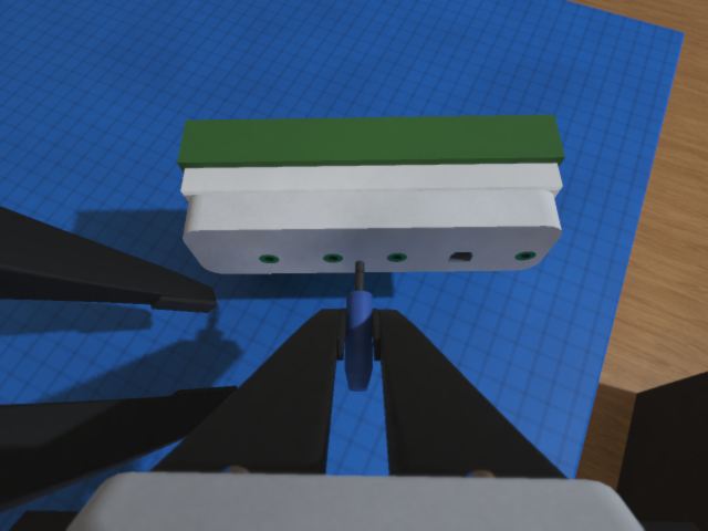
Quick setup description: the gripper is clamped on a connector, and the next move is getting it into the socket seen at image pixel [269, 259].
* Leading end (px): (359,262)
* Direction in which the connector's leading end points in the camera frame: [0.02, -0.89, 0.45]
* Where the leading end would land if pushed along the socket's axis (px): (359,246)
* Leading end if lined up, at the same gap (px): (268,273)
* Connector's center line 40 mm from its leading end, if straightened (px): (361,366)
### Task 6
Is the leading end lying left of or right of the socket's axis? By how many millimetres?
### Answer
Right, 35.7 mm
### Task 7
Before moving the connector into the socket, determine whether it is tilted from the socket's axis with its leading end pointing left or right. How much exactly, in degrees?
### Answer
Right, 1°
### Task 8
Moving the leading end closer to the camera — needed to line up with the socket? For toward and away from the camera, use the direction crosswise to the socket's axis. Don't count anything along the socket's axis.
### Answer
No
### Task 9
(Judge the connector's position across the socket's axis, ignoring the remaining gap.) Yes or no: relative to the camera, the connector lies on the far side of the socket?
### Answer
No
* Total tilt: 2°
